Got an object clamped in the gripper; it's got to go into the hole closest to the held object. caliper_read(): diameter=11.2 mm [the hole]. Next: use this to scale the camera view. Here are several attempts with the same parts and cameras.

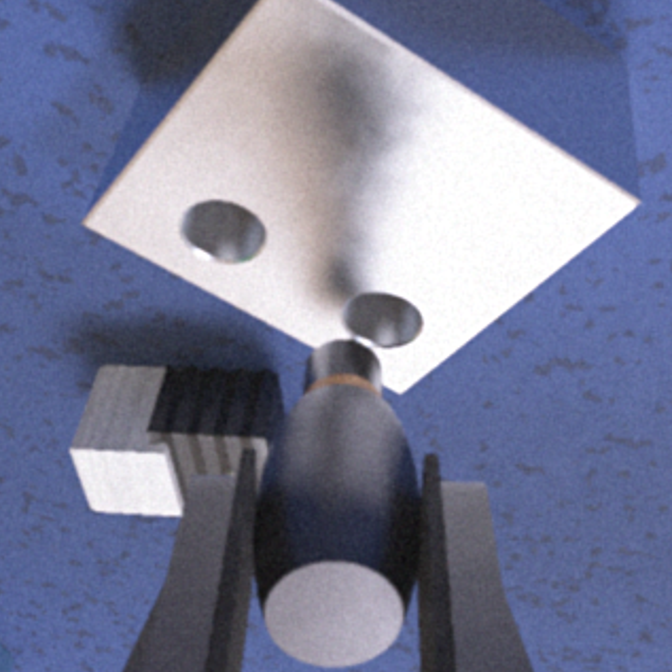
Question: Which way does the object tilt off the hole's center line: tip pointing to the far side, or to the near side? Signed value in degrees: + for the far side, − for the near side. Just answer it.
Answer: 17
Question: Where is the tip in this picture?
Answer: (344, 369)
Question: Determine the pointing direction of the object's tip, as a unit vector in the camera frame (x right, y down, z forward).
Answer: [-0.02, -0.38, 0.92]

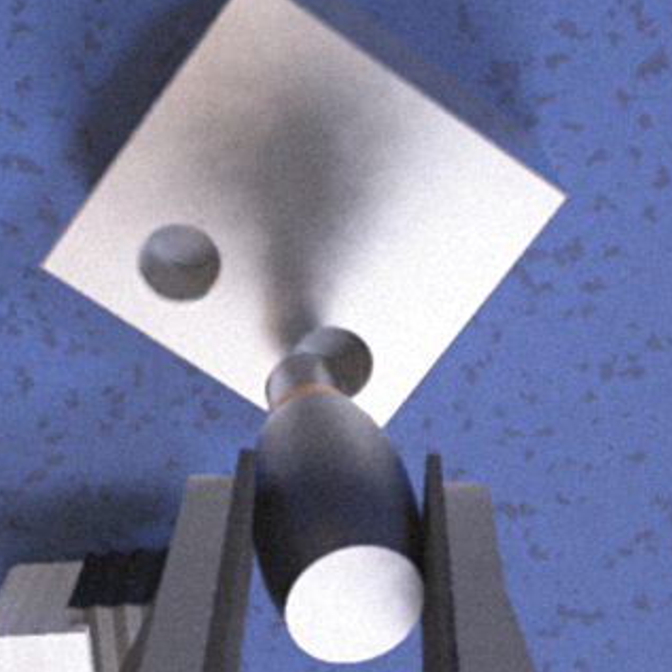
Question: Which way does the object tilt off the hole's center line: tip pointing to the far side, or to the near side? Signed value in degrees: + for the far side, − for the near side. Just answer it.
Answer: -3
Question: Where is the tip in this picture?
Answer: (302, 384)
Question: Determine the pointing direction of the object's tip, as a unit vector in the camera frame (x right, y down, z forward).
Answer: [-0.21, -0.31, 0.93]

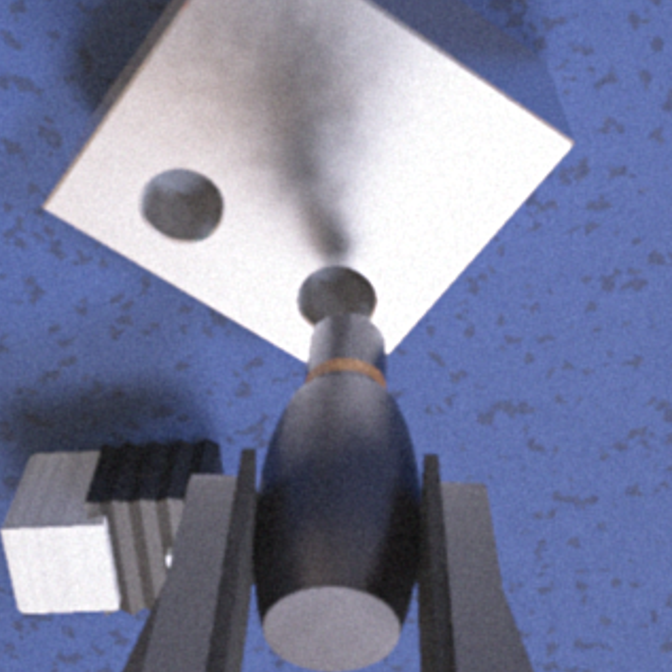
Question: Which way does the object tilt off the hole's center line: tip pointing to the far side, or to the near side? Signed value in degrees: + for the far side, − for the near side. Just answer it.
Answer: -8
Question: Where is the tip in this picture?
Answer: (347, 341)
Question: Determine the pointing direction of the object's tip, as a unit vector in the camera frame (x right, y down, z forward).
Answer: [0.00, -0.53, 0.85]

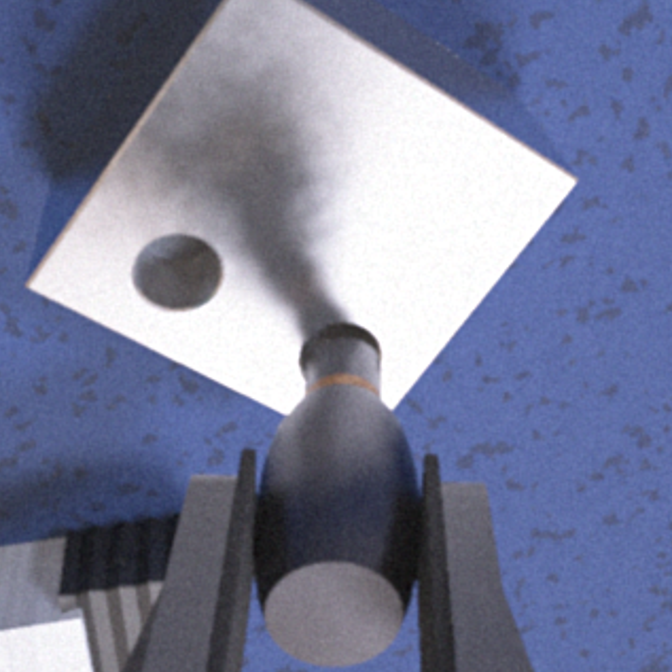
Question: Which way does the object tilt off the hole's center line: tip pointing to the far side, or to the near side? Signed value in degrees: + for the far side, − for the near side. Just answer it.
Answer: 2
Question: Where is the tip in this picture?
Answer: (344, 369)
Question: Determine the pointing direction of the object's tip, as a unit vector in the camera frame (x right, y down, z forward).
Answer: [-0.02, -0.38, 0.92]
